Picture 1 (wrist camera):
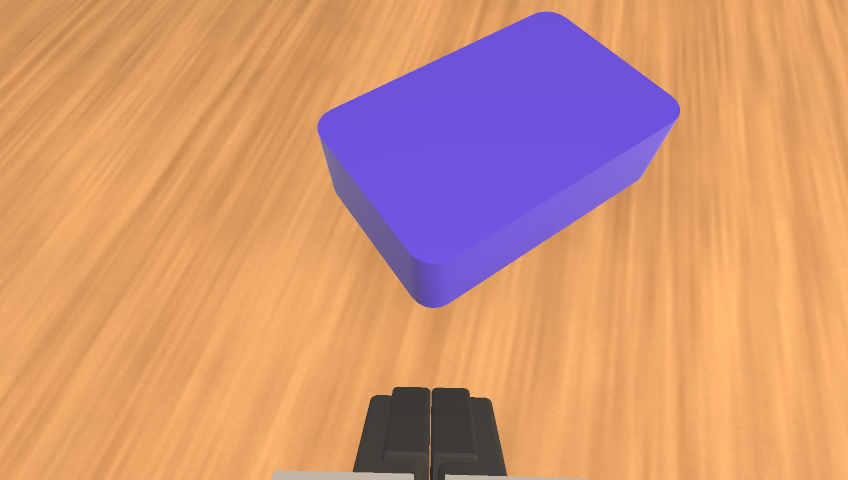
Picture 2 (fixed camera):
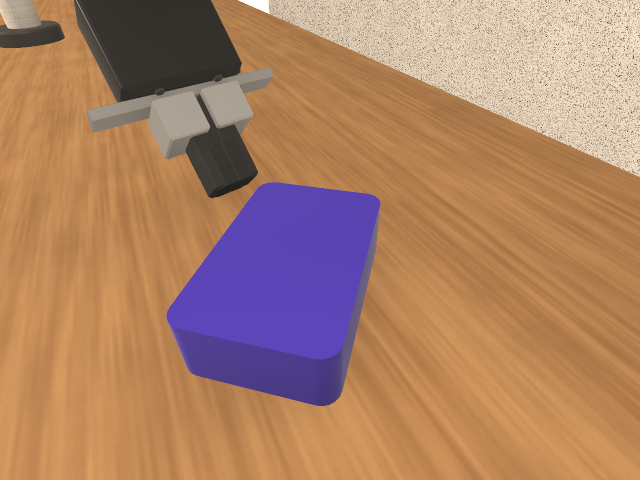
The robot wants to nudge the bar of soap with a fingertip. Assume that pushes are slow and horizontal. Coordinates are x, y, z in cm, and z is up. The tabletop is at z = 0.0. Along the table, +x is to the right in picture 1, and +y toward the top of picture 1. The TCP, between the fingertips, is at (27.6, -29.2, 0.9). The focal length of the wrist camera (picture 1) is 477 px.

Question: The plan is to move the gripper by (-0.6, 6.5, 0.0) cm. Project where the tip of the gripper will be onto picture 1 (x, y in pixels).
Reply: (408, 202)

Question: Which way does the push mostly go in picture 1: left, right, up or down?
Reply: up

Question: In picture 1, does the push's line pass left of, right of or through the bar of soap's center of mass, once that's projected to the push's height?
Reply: Left of it

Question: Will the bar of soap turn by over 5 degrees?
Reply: Yes

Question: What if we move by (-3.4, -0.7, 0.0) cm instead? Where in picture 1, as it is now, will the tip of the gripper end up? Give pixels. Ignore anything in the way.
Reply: (277, 466)

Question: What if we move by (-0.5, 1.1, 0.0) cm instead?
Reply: (411, 385)

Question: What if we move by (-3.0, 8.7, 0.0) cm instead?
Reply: (336, 145)
